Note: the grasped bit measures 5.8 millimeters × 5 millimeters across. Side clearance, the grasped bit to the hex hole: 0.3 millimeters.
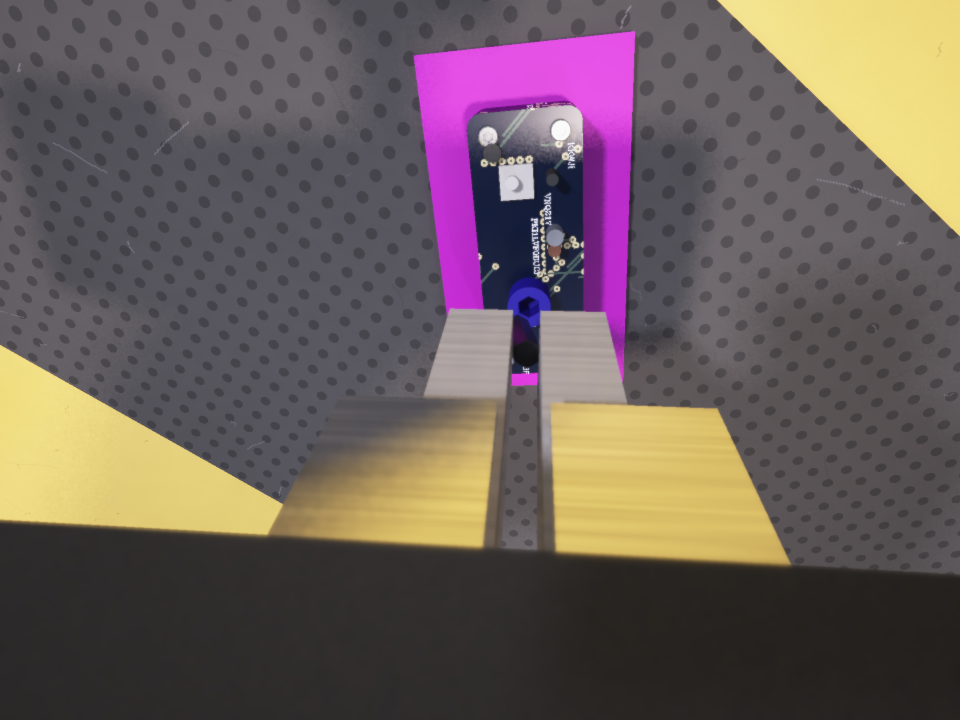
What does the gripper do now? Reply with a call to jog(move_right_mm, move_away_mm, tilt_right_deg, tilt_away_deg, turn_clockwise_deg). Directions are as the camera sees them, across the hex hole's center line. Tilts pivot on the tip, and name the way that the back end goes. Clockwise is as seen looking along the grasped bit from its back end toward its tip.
jog(2.8, 2.1, -4, 15, -5)
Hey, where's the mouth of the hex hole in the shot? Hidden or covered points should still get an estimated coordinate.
[529, 307]
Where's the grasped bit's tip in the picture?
[517, 325]
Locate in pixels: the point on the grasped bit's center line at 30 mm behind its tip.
[525, 349]
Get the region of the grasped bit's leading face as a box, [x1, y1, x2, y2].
[507, 314, 527, 335]
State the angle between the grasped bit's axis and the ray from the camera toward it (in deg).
10 degrees
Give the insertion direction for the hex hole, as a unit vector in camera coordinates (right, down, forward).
[0.09, -0.48, 0.87]
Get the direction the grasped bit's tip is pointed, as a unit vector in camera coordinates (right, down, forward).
[0.01, -0.24, 0.97]
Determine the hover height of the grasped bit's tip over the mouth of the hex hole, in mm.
17.1 mm
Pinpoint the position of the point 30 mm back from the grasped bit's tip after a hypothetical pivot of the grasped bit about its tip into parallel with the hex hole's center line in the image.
[512, 385]
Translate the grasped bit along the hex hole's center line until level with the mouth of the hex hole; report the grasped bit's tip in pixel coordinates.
[519, 300]
